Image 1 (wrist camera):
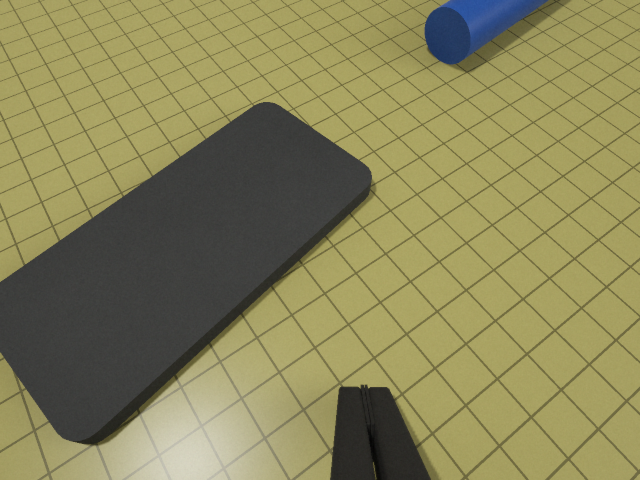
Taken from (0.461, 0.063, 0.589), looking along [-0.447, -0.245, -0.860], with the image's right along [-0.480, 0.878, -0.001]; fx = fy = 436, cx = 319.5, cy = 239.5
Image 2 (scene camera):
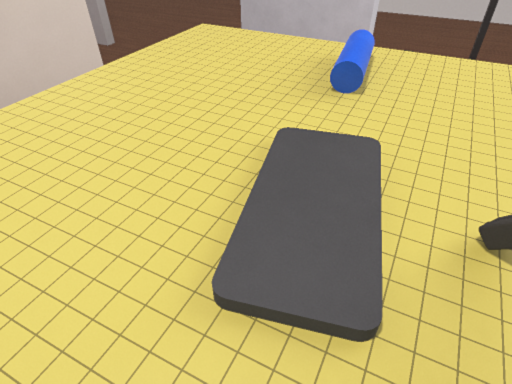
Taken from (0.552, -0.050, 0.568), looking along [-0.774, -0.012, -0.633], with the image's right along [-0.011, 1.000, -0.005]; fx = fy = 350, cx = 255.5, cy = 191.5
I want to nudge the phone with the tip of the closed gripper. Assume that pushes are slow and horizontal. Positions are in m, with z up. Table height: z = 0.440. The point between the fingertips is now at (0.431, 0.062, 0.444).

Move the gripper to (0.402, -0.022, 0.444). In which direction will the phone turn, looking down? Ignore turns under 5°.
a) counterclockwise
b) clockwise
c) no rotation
a
